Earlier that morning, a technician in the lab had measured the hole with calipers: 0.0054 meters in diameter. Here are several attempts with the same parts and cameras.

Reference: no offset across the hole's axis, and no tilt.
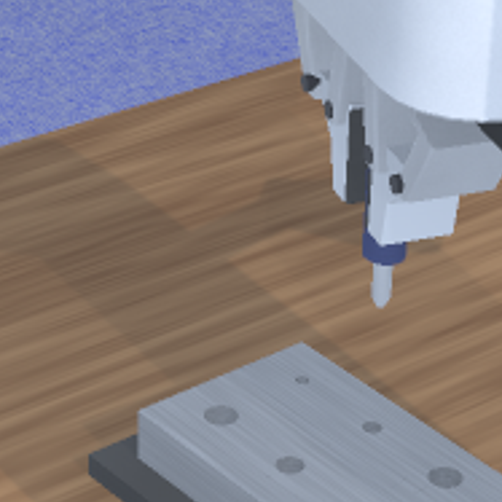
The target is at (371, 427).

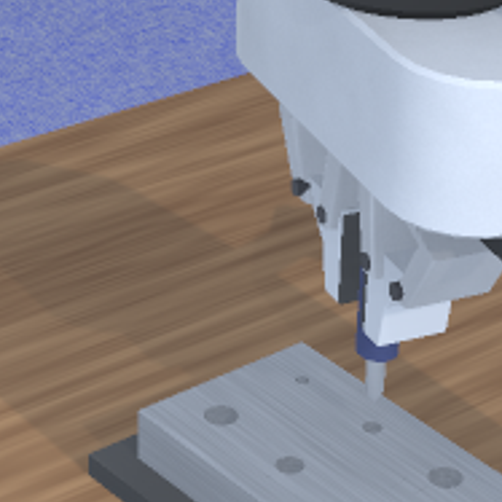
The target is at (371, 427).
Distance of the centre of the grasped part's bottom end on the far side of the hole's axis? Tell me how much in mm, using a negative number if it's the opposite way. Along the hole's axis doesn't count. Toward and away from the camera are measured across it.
-2.6

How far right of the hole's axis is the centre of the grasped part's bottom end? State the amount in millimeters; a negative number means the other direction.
-0.1
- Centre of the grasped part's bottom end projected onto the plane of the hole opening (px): (371, 433)
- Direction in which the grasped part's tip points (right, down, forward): [-0.07, 0.78, 0.62]

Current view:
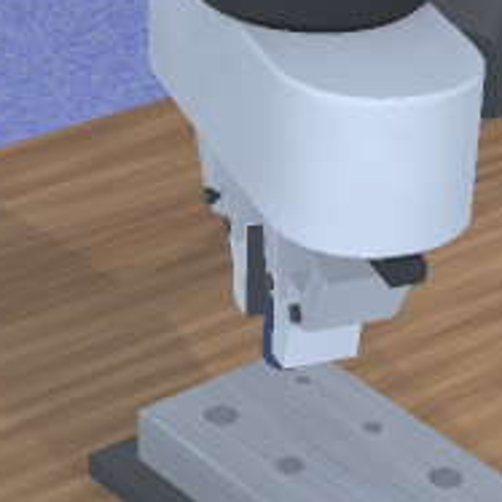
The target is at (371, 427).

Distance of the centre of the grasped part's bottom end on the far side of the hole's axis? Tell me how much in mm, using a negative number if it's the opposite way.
-3.2

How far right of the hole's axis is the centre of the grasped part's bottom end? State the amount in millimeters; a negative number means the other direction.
-24.9
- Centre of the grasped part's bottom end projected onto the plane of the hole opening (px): (277, 428)
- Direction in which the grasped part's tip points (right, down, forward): [-0.12, 0.53, 0.84]

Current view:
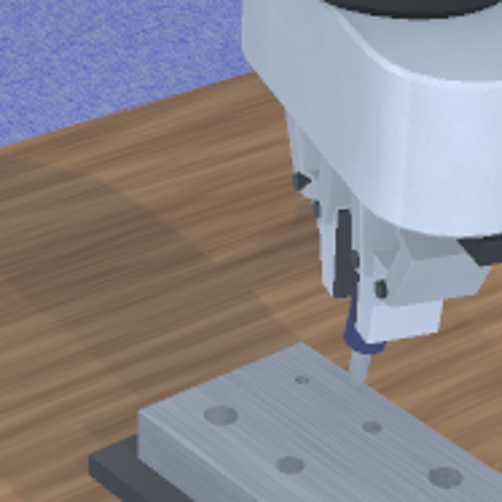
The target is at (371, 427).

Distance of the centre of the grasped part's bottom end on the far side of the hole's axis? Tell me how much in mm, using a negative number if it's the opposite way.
5.9

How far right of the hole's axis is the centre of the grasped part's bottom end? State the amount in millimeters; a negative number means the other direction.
-5.2
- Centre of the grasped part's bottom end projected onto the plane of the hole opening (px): (353, 413)
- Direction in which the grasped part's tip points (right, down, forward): [-0.19, 0.69, 0.70]

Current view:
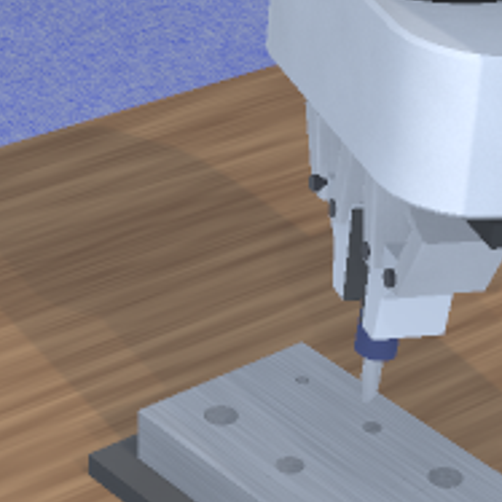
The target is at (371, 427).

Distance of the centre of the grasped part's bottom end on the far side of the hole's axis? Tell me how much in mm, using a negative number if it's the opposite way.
-2.6

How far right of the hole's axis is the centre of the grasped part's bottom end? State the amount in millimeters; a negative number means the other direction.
-1.9
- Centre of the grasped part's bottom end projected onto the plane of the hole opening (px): (364, 432)
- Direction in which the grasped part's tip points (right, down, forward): [-0.17, 0.82, 0.55]

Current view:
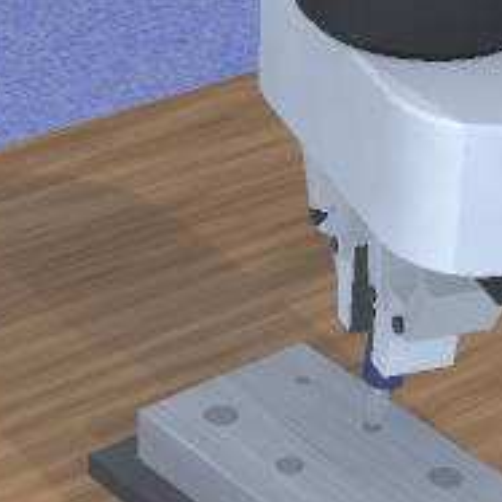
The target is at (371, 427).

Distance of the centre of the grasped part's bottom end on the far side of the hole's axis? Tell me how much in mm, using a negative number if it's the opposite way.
1.8

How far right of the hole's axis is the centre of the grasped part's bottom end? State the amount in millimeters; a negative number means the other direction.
0.6
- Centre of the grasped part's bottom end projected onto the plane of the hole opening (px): (374, 423)
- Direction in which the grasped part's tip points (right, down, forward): [-0.16, 0.75, 0.64]

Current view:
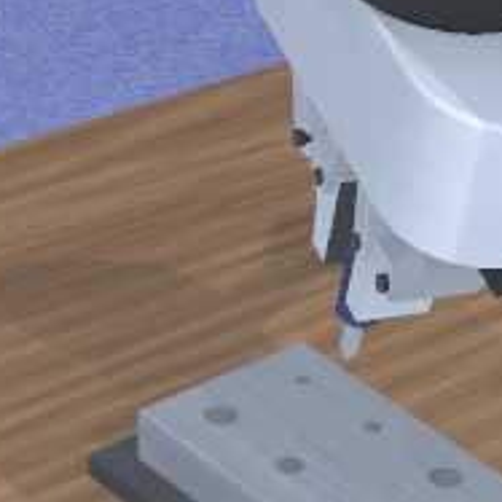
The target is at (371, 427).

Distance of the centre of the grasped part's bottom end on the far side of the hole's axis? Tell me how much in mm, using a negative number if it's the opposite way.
-3.3

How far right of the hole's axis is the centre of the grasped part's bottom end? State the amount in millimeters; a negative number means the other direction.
-7.7
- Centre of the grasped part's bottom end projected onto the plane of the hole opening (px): (342, 432)
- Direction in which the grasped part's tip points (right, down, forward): [-0.19, 0.66, 0.73]
